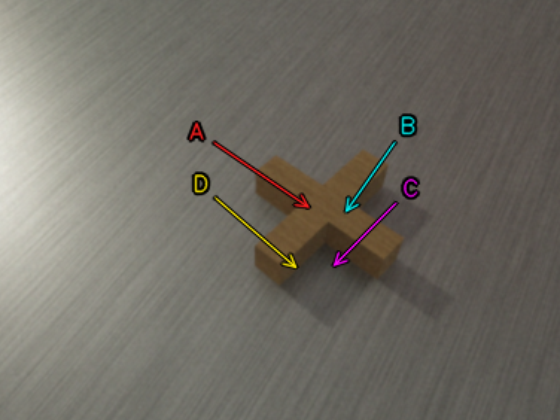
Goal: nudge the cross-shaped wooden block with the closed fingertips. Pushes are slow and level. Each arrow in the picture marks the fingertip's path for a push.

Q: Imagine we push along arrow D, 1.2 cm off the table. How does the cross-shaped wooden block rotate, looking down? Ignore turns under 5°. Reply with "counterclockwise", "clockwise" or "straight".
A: counterclockwise
